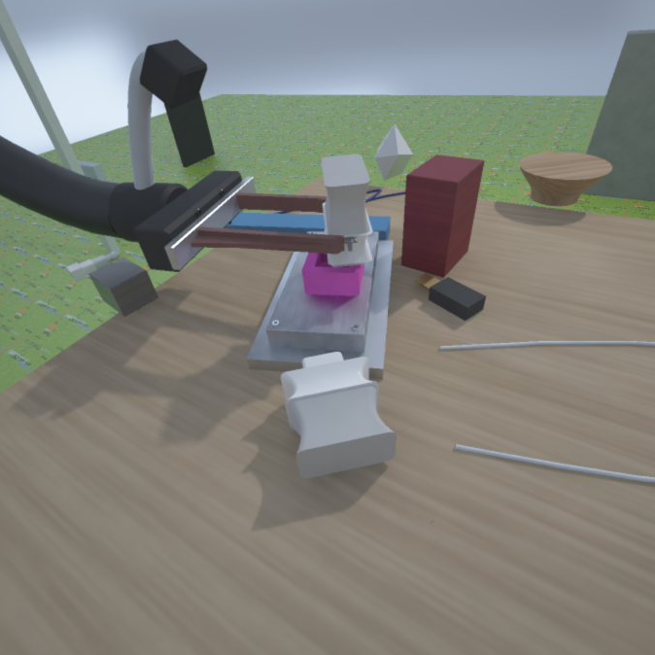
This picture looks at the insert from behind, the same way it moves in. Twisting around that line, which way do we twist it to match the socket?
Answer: Clockwise.
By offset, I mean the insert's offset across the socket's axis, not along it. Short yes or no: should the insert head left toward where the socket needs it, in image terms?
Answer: Yes
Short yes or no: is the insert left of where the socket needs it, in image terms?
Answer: No
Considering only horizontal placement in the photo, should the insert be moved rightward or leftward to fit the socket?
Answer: It should be moved leftward.
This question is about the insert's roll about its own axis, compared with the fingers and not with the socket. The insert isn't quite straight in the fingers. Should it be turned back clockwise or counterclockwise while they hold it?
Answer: It should be turned back clockwise, 19.7 degrees.
